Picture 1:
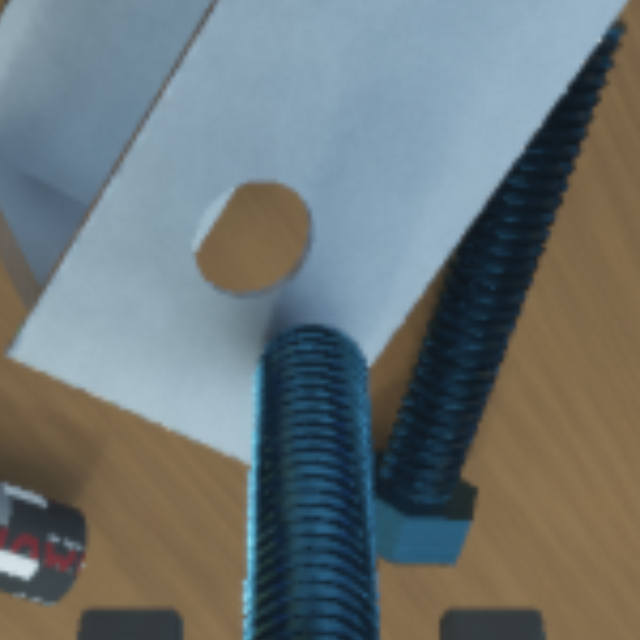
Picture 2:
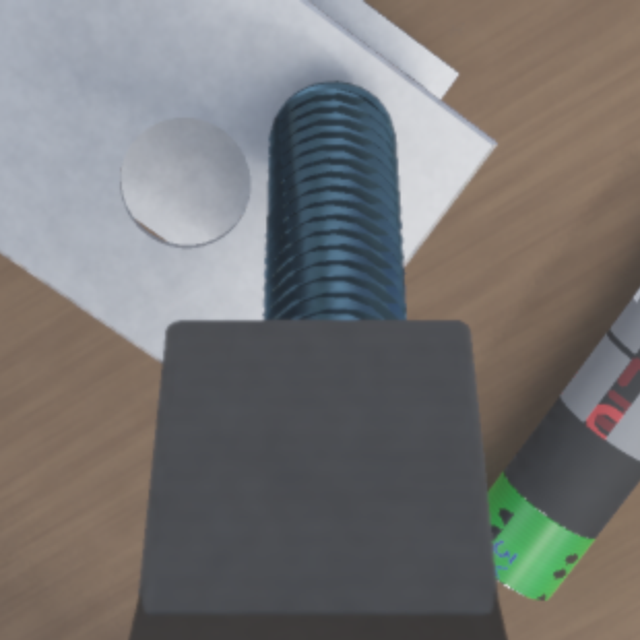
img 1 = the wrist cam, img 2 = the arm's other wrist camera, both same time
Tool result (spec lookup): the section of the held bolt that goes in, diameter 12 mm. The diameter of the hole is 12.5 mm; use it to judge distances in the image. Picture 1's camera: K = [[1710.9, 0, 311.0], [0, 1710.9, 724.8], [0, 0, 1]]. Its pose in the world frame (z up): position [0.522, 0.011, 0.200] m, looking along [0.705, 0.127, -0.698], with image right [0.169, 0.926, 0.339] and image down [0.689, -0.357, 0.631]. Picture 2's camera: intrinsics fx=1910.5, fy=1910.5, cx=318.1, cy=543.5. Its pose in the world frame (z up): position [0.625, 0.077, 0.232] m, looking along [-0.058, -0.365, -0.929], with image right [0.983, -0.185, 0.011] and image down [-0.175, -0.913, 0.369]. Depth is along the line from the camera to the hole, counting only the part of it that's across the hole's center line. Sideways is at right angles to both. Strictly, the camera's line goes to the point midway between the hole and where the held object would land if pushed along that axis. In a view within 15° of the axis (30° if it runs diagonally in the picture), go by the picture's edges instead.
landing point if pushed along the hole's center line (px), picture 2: [332, 129]

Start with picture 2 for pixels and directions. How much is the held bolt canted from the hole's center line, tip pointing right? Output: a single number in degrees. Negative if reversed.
1

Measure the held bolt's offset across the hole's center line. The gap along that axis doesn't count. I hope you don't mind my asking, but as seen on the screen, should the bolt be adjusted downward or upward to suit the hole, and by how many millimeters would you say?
Downward, 5.1 mm
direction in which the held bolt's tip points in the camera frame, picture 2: [0.00, -0.66, 0.75]
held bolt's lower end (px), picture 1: [312, 371]
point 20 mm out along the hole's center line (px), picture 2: [172, 228]
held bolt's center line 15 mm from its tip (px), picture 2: [334, 221]
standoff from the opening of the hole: 3.0 mm

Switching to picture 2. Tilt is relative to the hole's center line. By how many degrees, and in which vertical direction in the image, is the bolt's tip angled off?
20° up

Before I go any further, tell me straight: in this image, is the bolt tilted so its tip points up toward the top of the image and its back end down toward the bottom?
Yes
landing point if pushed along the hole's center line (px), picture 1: [302, 357]
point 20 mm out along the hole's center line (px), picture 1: [323, 336]
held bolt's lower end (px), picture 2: [333, 135]
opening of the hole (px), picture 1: [254, 241]

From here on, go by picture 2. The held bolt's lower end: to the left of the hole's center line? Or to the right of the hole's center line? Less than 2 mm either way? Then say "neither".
right

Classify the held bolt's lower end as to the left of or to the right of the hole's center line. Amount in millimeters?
14.0 mm right
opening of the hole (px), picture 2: [185, 183]

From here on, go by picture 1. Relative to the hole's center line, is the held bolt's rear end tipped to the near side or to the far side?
near side

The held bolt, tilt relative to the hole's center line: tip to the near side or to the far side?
far side
